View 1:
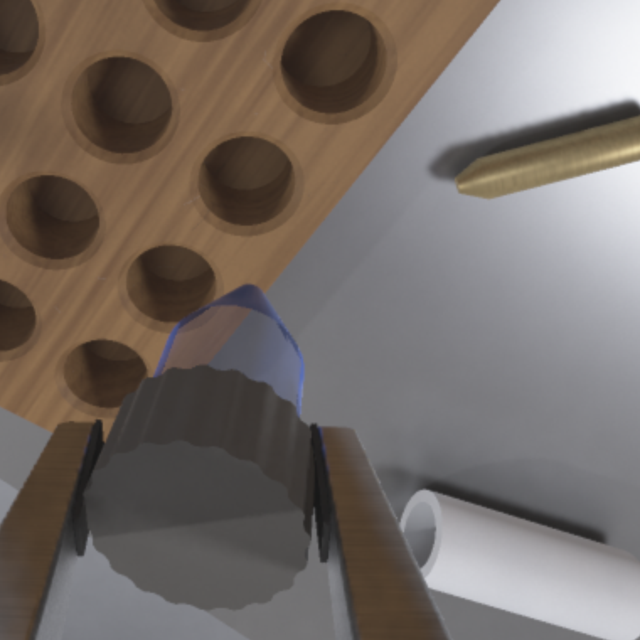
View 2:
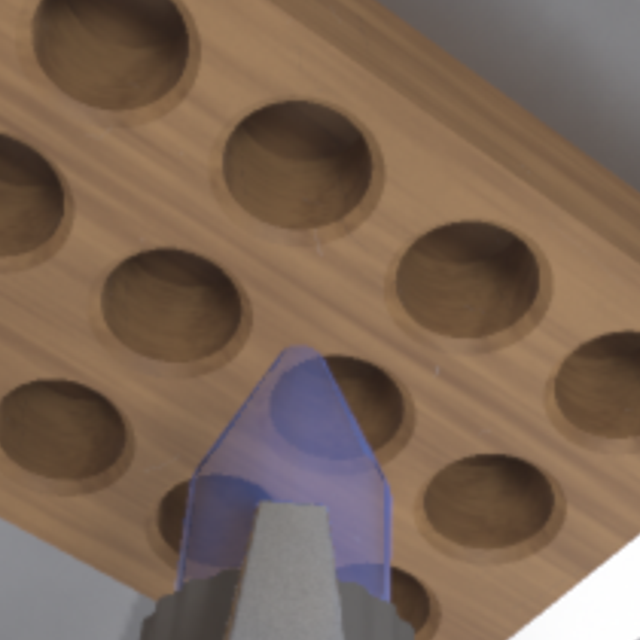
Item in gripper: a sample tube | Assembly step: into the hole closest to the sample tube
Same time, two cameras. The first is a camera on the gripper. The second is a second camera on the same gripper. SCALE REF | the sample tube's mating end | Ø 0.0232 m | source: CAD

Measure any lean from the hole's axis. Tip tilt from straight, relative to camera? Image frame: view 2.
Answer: 8° toward the camera.
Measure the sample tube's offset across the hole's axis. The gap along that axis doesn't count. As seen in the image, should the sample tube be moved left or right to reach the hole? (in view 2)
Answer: Left
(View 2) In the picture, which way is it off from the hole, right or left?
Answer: right
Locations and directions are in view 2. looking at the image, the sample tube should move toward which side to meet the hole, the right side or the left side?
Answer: the left side
